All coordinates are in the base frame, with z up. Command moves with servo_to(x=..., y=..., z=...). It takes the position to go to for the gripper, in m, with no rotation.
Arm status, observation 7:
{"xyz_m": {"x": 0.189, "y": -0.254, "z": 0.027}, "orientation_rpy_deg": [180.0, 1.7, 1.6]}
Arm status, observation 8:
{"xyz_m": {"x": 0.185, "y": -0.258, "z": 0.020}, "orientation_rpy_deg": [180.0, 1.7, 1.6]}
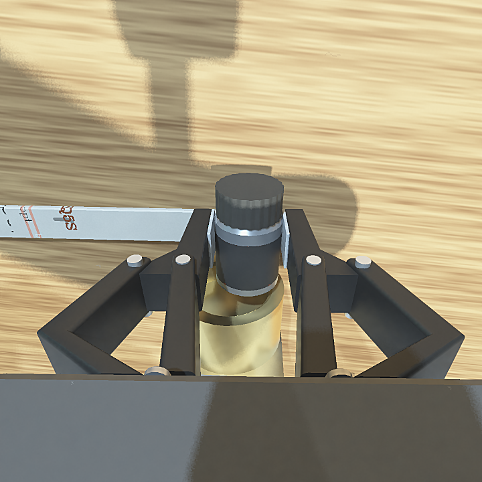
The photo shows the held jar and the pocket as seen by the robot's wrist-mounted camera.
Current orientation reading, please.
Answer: [180.0, 1.7, 1.6]
